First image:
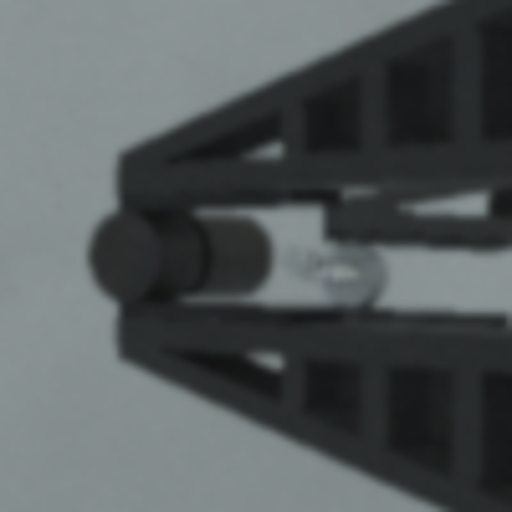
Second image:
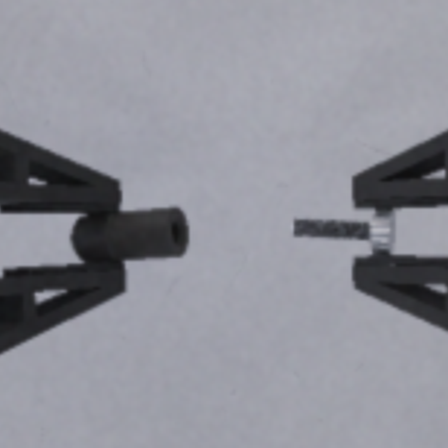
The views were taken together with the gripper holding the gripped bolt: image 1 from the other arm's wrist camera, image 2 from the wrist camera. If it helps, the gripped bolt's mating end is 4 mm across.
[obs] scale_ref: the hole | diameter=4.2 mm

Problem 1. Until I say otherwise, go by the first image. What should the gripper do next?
Swing the gripped bolt's rear end 7° toward the top of the picture and 4° nearer to the camera, pivoting on its tip. Shift the gripped bolt 0.6 mm toward the top of the picture and 7.1 mm nearer to the camera. Then slide it straight in.
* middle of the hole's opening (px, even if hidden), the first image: [239, 256]
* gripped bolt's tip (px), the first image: [293, 260]
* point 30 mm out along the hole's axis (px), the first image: [366, 256]
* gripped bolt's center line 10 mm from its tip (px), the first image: [328, 269]
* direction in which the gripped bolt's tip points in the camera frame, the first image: [-0.55, -0.12, -0.83]
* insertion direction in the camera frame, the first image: [-0.61, 0.00, -0.79]
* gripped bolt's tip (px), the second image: [294, 227]
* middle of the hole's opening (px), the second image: [178, 231]
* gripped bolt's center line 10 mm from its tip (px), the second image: [343, 230]
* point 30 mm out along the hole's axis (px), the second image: [318, 221]
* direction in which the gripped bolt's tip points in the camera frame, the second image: [-0.99, -0.05, 0.15]
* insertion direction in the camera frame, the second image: [-0.97, 0.08, 0.22]
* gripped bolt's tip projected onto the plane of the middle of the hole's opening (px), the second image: [193, 234]
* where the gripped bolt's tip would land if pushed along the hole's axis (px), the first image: [192, 261]
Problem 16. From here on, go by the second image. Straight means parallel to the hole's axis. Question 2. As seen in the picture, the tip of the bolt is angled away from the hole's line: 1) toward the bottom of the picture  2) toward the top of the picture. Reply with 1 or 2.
2
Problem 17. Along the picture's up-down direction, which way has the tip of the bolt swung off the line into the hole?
Upward
